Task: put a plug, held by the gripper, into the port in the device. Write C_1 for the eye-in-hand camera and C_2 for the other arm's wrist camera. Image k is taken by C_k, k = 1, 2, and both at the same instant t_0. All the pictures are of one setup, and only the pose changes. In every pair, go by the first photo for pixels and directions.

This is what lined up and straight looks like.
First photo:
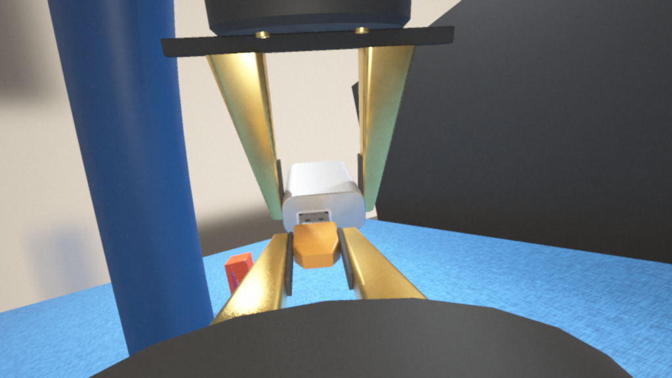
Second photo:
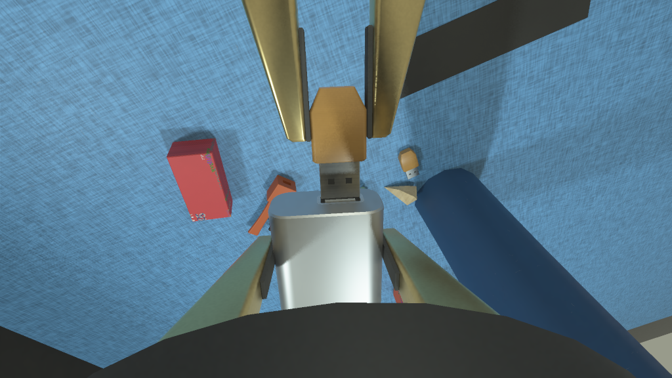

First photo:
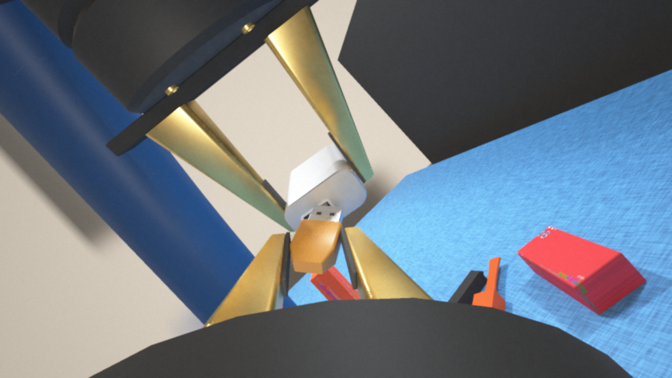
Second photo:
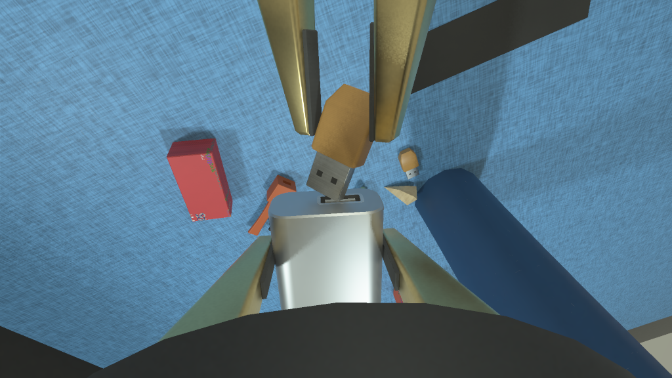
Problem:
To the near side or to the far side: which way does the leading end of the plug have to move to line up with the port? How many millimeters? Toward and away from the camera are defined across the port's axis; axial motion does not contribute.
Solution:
1.7 mm to the far side
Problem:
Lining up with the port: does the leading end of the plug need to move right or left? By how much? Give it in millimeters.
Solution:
4.6 mm left
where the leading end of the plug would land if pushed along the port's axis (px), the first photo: [328, 208]
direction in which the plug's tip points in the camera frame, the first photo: [0.21, -0.51, 0.84]

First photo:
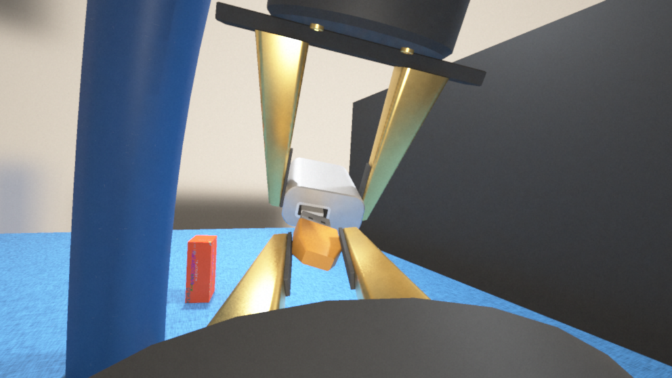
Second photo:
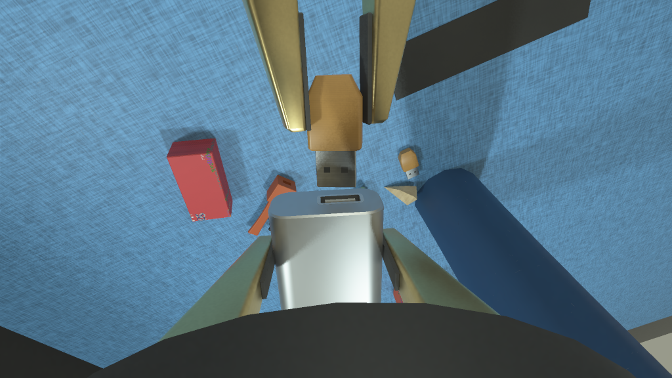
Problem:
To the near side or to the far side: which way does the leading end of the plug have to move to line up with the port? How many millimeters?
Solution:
1.6 mm to the near side
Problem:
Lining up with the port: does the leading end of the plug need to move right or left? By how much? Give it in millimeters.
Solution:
0.3 mm left
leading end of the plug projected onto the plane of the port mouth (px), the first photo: [313, 215]
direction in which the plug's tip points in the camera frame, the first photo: [-0.09, -0.31, 0.95]
